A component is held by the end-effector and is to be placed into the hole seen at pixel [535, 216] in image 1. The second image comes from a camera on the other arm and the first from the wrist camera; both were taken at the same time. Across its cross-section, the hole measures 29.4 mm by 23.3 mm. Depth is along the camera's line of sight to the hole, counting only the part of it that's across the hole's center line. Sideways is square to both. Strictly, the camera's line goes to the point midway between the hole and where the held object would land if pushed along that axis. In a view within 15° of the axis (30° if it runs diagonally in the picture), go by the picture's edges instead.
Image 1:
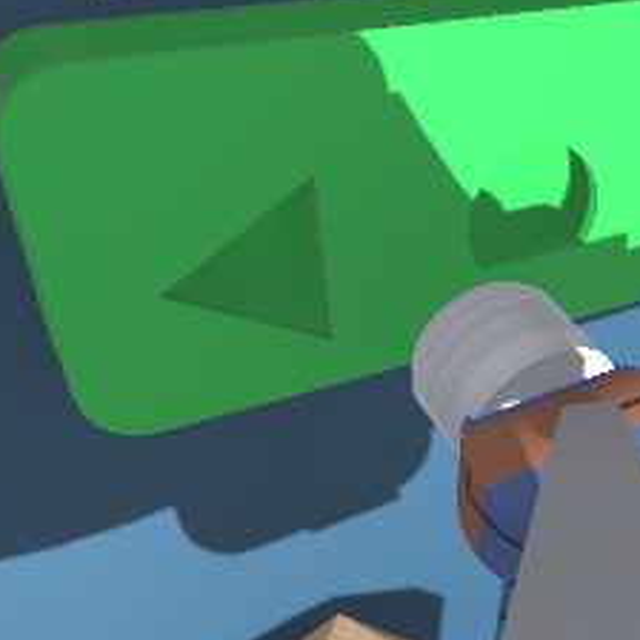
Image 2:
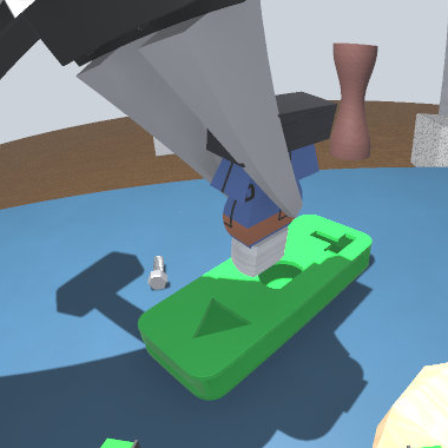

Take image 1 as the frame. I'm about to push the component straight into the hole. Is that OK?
Not yet. Swing the component's tail end 4° toward the top of the picture and 9° nearer to the camera, pivoting on its tip. Shift the component 24.0 mm toward the top of the picture and 12.9 mm further from the camera. Then push it straight in.
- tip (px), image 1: (479,343)
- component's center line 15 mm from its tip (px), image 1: (525,399)
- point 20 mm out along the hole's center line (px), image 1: (590,260)
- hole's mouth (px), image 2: (281,273)
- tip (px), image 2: (257,261)
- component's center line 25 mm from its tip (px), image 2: (262,222)
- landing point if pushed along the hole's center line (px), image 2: (260,300)
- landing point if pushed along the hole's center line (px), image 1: (412,275)
